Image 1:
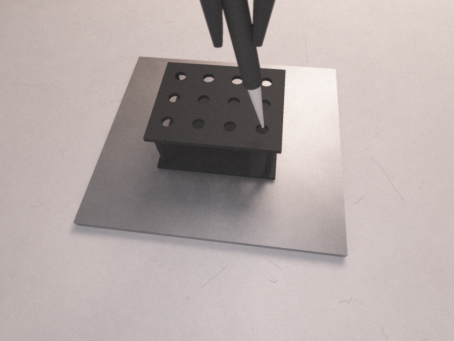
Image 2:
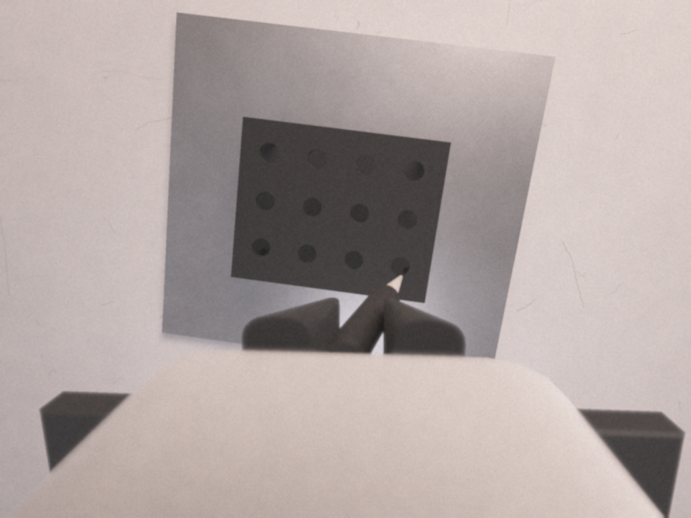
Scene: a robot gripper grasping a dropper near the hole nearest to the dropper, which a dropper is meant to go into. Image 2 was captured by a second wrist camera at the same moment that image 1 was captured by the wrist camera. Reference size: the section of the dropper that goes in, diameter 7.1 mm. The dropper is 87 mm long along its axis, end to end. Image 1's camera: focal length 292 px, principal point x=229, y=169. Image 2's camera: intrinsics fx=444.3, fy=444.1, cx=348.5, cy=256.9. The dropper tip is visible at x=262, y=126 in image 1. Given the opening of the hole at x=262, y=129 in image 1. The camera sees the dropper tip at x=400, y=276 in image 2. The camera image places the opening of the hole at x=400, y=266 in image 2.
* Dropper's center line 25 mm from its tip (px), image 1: x=256, y=97
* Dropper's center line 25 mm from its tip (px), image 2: x=390, y=291
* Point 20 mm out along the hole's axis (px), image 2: x=403, y=277

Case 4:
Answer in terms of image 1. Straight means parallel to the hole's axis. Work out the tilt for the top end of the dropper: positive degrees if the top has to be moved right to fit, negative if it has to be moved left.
+12°
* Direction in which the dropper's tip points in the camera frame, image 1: [0.24, 0.48, 0.84]
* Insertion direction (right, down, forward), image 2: [0.06, -0.19, 0.98]
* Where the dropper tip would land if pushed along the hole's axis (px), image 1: x=262, y=133
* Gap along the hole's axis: 0.0064 m

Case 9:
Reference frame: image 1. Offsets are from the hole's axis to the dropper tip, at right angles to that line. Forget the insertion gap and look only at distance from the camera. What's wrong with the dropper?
Too close to the camera.
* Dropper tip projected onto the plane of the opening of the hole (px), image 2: x=400, y=273
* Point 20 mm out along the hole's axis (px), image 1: x=264, y=107

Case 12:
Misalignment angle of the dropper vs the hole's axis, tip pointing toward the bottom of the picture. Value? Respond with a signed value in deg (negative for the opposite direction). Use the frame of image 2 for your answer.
1

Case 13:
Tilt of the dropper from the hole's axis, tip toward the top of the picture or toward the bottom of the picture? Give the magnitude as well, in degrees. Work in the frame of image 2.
1° down

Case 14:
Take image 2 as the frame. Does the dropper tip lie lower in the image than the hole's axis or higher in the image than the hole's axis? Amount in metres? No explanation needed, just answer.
0.0032 m lower

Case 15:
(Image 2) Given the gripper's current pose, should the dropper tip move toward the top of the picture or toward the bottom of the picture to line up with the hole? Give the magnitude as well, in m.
0.0032 m up
